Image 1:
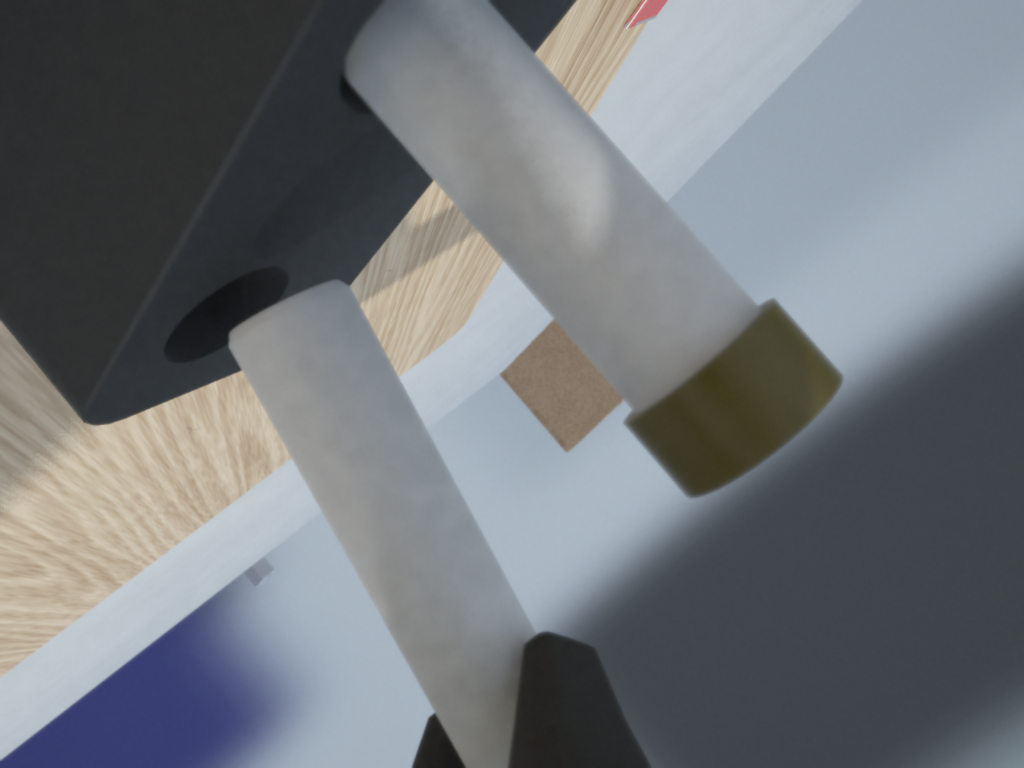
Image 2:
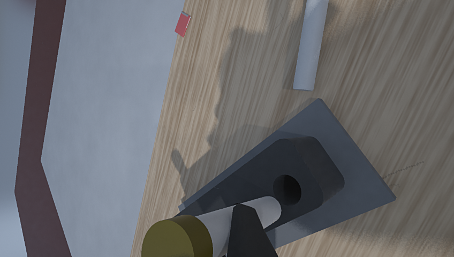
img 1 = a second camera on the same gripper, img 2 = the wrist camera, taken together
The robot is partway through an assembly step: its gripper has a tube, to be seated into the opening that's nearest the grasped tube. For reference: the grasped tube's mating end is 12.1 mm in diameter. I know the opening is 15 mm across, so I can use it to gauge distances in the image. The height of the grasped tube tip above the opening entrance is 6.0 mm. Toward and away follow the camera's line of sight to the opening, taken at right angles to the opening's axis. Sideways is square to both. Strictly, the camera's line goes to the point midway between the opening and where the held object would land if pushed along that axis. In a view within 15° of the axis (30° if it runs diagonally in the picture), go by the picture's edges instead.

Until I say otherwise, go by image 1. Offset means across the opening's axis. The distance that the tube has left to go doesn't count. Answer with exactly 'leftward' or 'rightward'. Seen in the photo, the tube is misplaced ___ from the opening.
rightward
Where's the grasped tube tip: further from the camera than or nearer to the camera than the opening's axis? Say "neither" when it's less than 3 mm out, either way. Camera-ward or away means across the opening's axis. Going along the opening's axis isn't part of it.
nearer
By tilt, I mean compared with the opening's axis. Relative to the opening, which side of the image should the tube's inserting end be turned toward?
Left
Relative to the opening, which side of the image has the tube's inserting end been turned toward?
Right
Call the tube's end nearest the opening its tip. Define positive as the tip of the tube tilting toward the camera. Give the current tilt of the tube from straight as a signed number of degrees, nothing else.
12
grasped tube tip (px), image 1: (285, 307)
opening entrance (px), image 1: (229, 315)
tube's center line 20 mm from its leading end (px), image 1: (389, 495)
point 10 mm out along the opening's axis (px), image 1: (290, 389)
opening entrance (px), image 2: (286, 190)
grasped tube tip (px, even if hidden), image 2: (269, 208)
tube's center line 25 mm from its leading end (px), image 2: (250, 217)
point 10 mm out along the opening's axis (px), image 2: (276, 194)
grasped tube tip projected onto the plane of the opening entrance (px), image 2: (275, 205)
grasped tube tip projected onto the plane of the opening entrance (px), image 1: (244, 258)
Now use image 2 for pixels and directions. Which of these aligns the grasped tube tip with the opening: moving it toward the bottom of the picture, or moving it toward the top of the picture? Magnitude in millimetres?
up, 4.2 mm
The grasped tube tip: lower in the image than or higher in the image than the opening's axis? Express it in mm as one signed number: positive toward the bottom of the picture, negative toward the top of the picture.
4.2
